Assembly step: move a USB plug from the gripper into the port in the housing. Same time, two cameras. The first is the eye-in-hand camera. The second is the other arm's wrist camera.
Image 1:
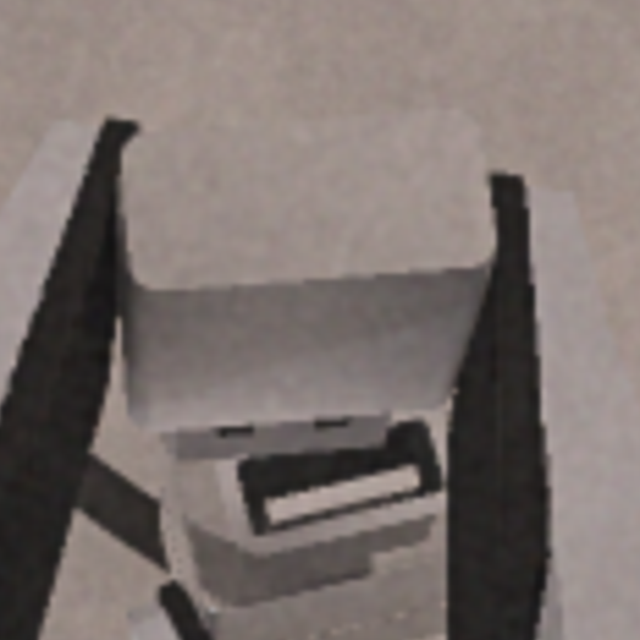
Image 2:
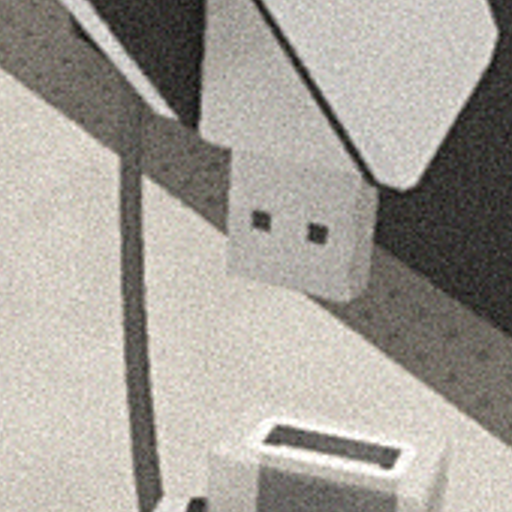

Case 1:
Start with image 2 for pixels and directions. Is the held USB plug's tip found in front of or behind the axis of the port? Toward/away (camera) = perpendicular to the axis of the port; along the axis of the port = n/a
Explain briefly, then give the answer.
Image 2: tip at (295, 281), port at (332, 446)
Image 1: tip at (275, 417), port at (340, 476)
Let g be the gap along the axis, d the offset away from image 2's camera, and s the offset to the right in image 2
s ≈ -4.6 mm
In image 2 it looks 14.1 mm out along the axis: 0.89 g + 0.46 d + 0.01 s = 14.1
In image 1 it looks -4.3 mm across the axis (right is positive): -0.66 d + 0.75 s = -4.3
Solving: g = 15.2 mm, d = 1.3 mm
So: behind
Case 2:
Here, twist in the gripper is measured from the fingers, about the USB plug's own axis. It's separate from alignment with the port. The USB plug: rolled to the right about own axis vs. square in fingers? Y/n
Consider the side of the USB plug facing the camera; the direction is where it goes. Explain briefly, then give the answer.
Across its tip, its midline runs from (235, 266) to (358, 296)
Square in the fingers, that would run from (244, 262) to (349, 301)
So it's rolled about 13° to the right
So: yes
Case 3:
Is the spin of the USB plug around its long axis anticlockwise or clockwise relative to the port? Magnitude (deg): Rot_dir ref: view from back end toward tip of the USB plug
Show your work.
Across its tip, its midline runs from (235, 266) to (358, 296)
Matched to the port, that would run from (231, 269) to (361, 293)
So it's rolled about 9° clockwise
So: 9° clockwise
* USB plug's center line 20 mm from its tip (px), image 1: (292, 301)
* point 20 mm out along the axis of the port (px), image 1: (362, 375)
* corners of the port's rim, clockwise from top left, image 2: (275, 422), (404, 449), (391, 472), (259, 444)
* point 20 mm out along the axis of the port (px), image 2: (352, 240)
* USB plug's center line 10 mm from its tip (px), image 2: (304, 172)
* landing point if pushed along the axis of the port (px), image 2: (283, 435)
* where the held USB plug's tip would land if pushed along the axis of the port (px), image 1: (265, 490)
